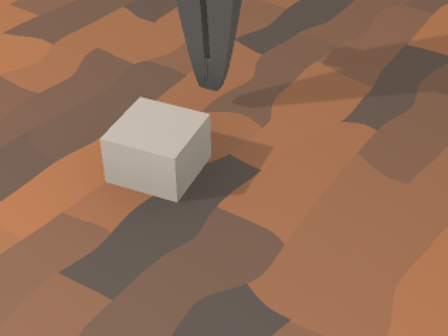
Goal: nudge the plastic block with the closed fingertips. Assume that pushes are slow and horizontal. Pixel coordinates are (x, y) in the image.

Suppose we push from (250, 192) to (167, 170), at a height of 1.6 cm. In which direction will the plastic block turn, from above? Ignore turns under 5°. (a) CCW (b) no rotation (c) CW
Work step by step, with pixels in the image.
In the image, it goes mostly left.
The center of mass is at (158, 147). Projected to the push's height, it's at (157, 142).
The push's line passes below the center of mass.
Pushing left, below the center of mass, turns it clockwise.
Answer: c
